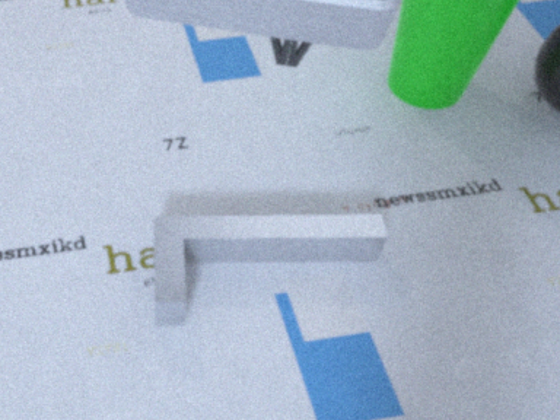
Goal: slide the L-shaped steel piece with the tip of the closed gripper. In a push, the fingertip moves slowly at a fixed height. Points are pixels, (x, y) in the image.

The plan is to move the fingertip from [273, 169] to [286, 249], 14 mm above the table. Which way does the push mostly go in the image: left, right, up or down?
down

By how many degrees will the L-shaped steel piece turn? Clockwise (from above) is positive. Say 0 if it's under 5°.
17
